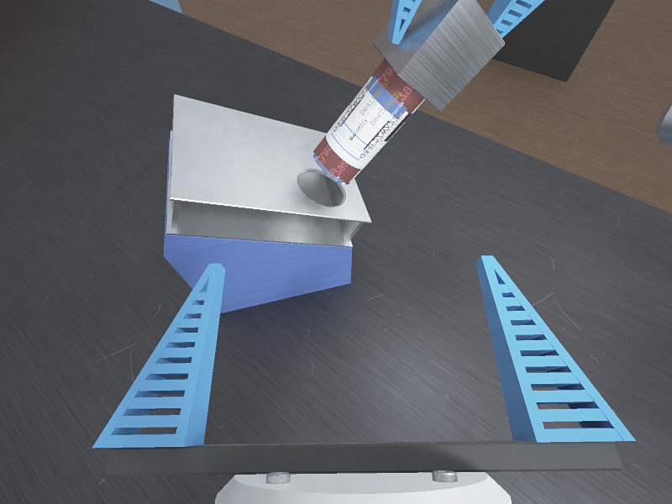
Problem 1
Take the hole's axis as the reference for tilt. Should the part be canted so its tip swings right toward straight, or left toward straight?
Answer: Right
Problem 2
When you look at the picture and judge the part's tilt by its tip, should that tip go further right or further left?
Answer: The tip should go further right.
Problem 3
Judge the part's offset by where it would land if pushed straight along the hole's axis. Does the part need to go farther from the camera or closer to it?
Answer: Closer to the camera, by 5 mm.
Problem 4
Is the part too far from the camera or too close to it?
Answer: Too far from the camera, by 5 mm.
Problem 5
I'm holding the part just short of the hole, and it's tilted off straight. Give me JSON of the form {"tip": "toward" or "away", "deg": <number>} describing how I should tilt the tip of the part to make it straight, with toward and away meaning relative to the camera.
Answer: {"tip": "away", "deg": 11}
